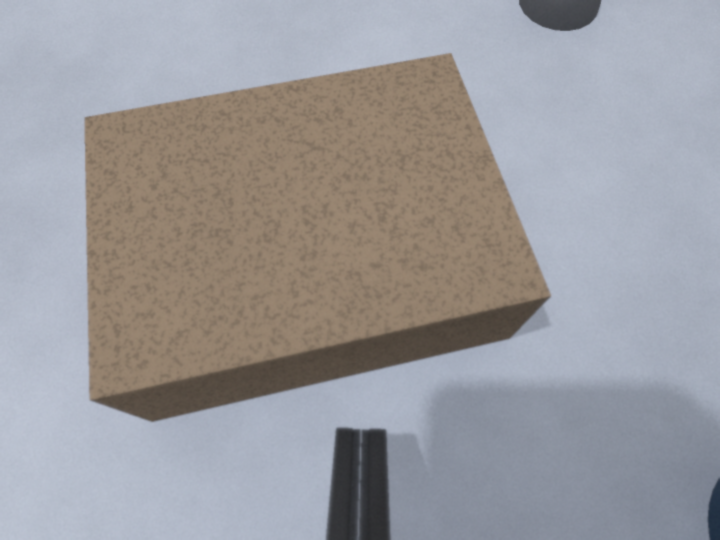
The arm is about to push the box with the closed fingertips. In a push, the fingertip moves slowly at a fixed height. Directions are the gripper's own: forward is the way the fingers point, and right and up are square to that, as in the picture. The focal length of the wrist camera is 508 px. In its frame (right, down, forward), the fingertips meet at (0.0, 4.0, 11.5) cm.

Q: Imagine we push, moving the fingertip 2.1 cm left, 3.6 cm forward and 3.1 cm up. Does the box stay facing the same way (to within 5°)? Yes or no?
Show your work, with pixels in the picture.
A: The push goes from (360, 444) to (286, 252).
In the picture, it goes mostly up.
The center of mass is at (305, 232). Projected to the push's height, it's at (301, 214).
The push's line passes left of the center of mass.
Pushing up, left of the center of mass, turns it clockwise.
Answer: No
